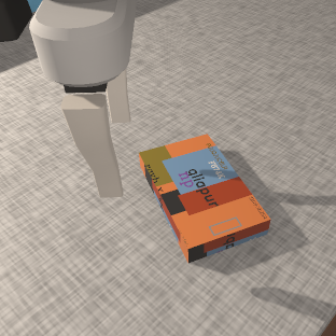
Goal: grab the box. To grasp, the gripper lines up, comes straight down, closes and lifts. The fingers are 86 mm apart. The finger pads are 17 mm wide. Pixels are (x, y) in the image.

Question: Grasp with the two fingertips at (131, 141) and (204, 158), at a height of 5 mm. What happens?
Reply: A finger hits the box on the way in.
